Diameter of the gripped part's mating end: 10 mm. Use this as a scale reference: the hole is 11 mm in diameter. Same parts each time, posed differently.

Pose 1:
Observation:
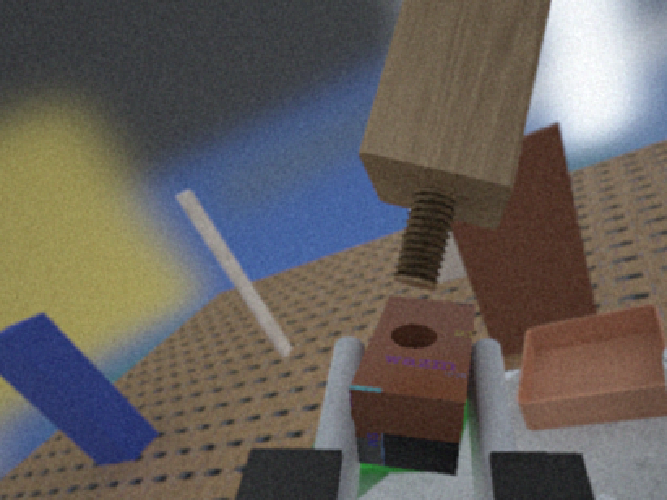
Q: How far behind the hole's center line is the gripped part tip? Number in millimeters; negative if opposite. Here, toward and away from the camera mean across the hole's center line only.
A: -2.3
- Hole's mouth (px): (414, 335)
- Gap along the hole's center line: 14.0 mm

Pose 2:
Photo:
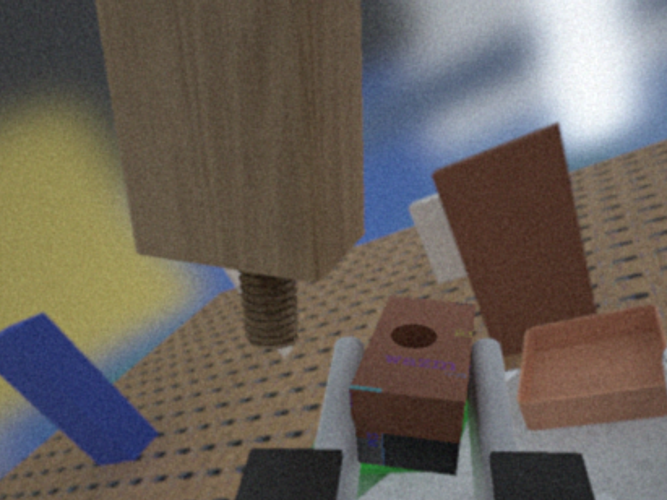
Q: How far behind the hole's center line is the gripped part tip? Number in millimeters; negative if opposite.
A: -12.4
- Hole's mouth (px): (414, 335)
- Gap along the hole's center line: 8.8 mm

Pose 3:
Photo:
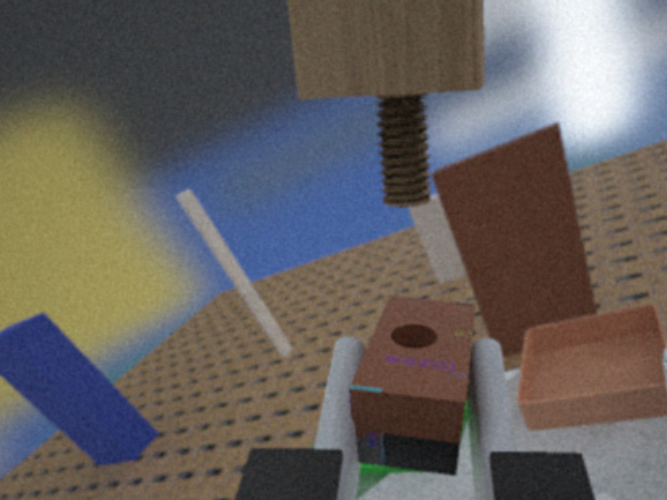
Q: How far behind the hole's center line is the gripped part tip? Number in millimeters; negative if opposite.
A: 3.1
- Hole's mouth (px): (414, 335)
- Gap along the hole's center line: 29.2 mm

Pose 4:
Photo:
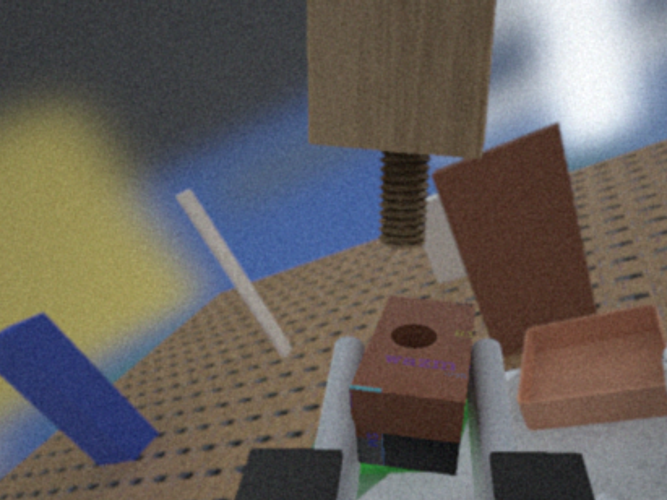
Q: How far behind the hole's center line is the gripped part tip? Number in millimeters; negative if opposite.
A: 2.0
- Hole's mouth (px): (414, 335)
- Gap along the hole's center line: 21.4 mm

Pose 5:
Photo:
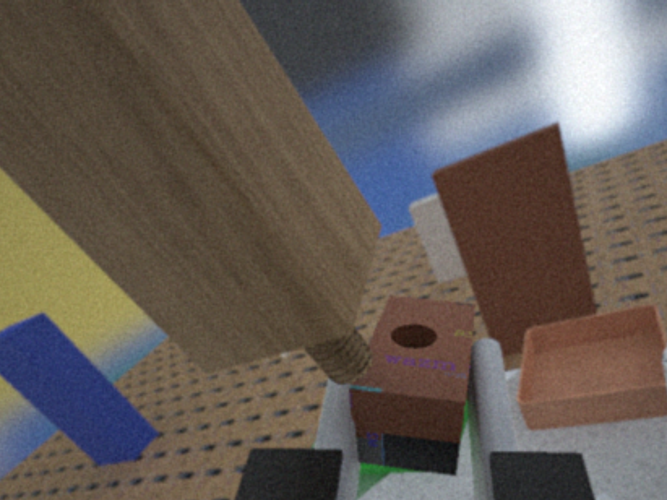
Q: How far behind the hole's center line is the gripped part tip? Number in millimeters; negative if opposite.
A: -18.2
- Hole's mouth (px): (414, 335)
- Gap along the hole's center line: 4.3 mm

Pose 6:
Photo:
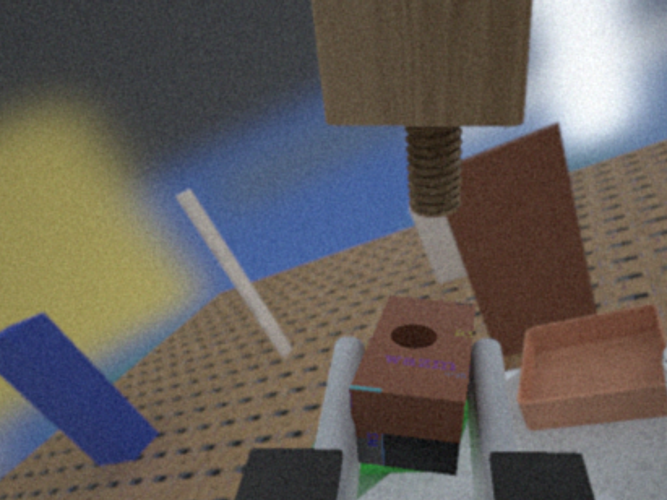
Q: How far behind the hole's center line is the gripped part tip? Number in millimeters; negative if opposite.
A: -1.7
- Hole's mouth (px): (414, 335)
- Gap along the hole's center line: 29.9 mm

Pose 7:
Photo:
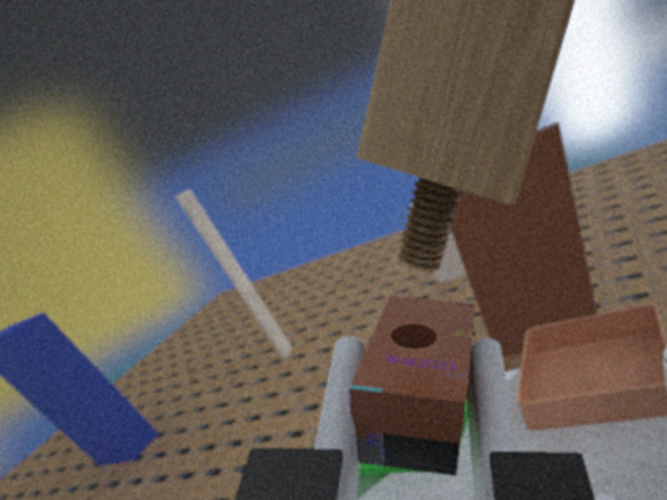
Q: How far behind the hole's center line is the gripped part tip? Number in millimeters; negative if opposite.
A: 3.4
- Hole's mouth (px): (414, 335)
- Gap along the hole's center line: 16.4 mm

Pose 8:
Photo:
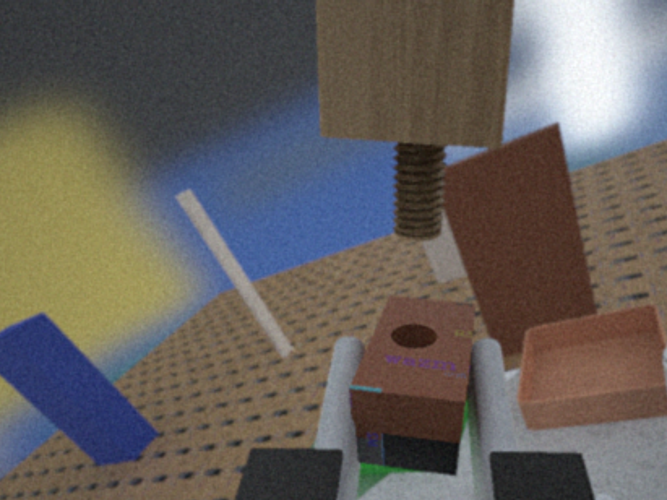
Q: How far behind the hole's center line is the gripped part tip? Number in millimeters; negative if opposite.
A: 0.0
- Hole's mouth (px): (414, 335)
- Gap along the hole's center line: 24.0 mm
